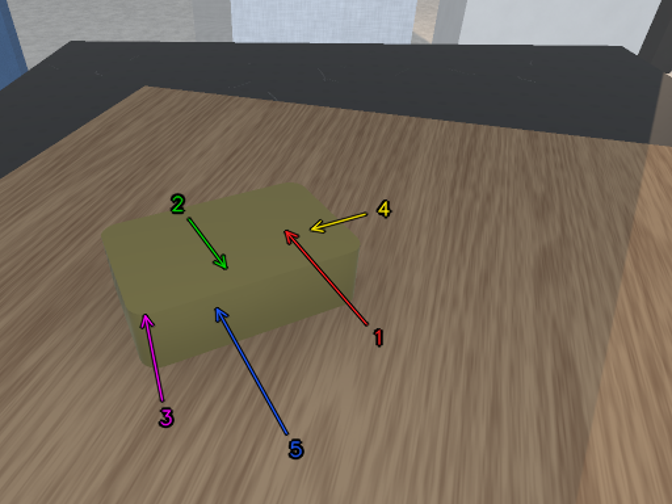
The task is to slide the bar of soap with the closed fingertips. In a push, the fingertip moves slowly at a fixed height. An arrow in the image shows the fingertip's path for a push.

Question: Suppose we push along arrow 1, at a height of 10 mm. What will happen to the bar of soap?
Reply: It slides, and turns counterclockwise by about 45° (seen from above).
